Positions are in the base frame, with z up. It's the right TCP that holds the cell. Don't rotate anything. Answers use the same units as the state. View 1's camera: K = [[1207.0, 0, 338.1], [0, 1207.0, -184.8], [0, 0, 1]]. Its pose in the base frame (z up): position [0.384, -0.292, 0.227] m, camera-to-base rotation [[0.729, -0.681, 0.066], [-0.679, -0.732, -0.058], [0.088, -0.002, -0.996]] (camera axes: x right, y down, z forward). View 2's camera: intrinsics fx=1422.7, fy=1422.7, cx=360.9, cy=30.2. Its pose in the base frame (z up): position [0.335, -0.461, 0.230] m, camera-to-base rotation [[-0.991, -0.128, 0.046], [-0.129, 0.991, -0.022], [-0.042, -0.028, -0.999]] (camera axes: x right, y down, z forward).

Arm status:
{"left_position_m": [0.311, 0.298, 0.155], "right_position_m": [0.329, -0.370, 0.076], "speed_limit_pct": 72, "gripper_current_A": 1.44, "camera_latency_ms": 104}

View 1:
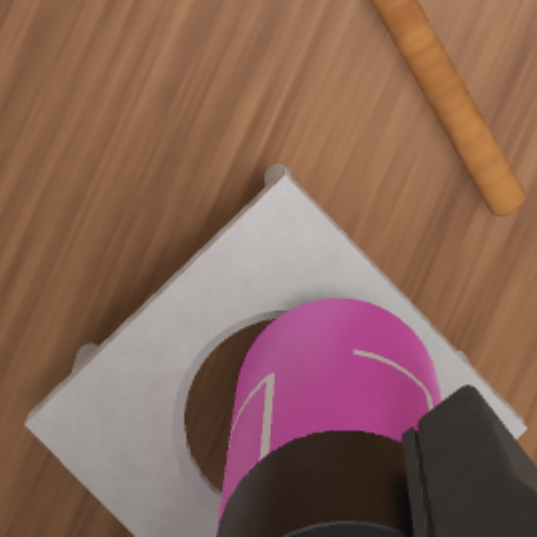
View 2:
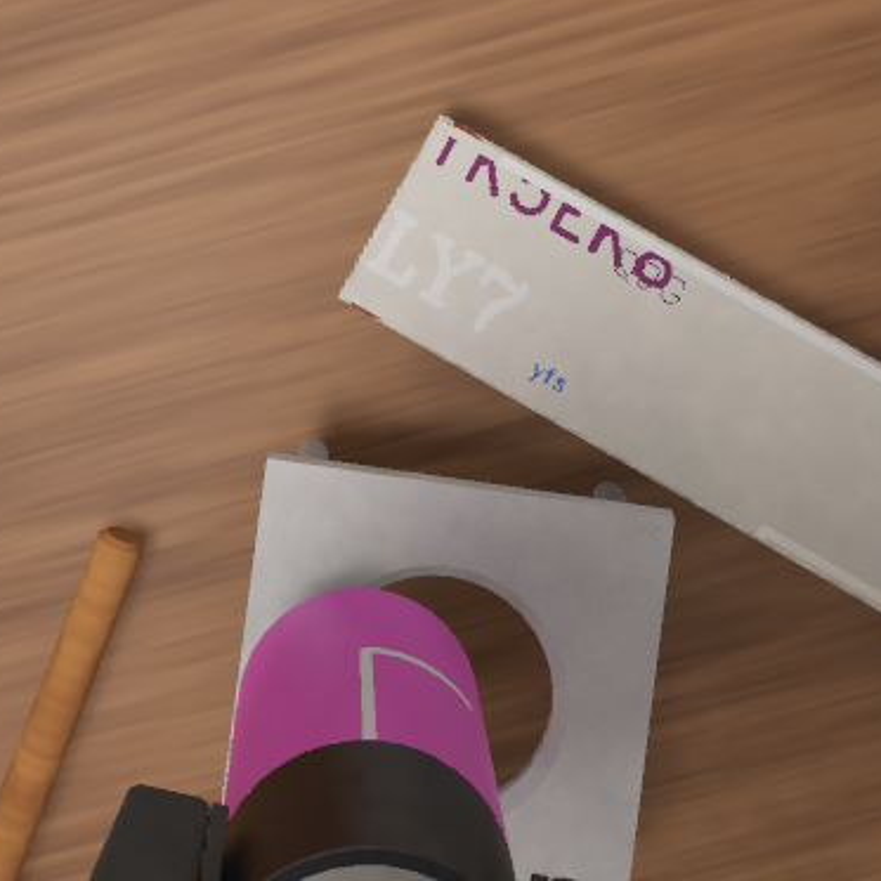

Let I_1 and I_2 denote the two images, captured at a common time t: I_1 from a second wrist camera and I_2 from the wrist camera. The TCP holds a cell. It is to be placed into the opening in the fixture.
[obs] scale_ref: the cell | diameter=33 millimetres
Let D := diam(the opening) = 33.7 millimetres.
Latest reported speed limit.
72%
